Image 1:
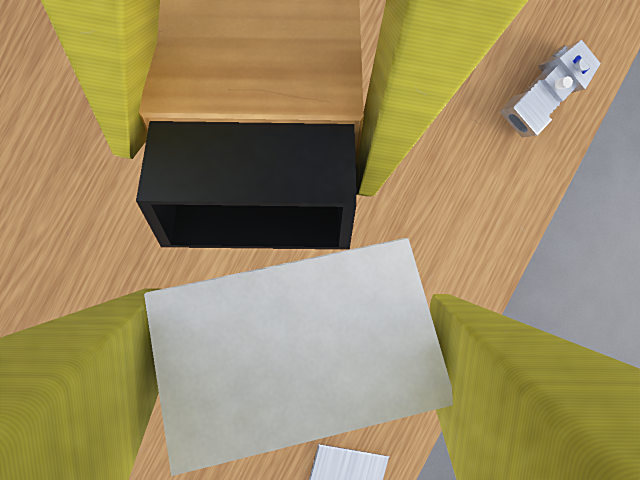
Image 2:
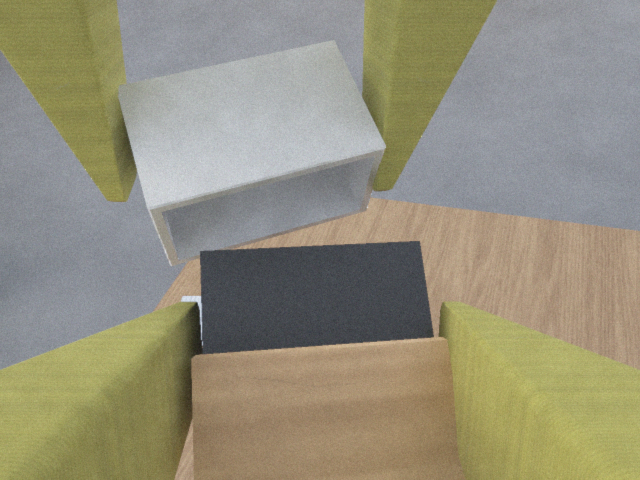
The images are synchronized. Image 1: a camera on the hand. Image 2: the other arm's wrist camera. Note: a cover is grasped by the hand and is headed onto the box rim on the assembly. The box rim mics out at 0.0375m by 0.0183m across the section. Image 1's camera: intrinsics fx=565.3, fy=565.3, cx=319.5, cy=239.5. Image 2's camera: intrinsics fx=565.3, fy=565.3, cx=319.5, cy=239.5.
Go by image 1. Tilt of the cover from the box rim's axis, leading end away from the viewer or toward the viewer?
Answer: Toward
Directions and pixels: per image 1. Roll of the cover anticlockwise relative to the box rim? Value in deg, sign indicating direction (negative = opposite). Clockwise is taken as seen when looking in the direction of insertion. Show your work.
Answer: Across its leading end, its midline runs from (159, 306) to (394, 256)
Matched to the box rim, that would run from (160, 307) to (395, 255)
So it's rolled about 1° clockwise
Final answer: -1
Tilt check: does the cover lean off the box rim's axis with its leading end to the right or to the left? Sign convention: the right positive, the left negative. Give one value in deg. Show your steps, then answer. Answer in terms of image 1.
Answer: Leading end at (280, 280)
20 mm back along its center line: (305, 394)
If it were straight, that would be at (276, 395)
The difference has a component of 30.2 px to the right
At about 6.06 px/mm, that's 30.2 / 6.06 = 5.0 mm
Its back end leans asin(5.0 / 20) = 14° that way, so its leading end points to the left
Final answer: -14
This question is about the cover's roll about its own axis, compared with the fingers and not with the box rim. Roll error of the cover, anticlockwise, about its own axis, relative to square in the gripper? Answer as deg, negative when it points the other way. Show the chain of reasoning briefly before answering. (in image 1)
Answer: Across its leading end, its midline runs from (159, 306) to (394, 256)
Square in the fingers, that would run from (160, 306) to (395, 255)
So it's rolled about 1° clockwise
Final answer: -1
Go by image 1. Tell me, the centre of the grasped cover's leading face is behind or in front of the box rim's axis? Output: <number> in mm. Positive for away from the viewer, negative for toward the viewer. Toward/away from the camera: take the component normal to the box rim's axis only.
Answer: +0.2
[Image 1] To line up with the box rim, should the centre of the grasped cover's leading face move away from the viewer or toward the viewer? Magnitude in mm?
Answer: Toward, 0.2 mm
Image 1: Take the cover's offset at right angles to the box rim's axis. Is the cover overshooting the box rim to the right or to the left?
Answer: right
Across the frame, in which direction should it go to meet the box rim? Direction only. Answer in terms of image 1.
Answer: left
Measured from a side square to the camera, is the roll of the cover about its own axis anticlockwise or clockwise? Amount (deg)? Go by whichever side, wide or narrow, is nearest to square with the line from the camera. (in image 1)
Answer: Clockwise, 2 degrees
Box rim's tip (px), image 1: (251, 227)
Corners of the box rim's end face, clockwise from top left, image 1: (135, 200), (356, 203), (349, 249), (161, 247)
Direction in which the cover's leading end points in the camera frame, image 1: [-0.23, -0.93, 0.28]
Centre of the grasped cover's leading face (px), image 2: (272, 210)
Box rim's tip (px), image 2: (307, 260)
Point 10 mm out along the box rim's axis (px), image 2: (302, 209)
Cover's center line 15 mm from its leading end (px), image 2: (249, 147)
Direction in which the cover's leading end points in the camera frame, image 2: [0.34, 0.85, -0.40]
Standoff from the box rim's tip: 10.2 mm
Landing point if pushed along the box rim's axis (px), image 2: (276, 262)
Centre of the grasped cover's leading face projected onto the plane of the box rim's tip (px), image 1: (282, 229)
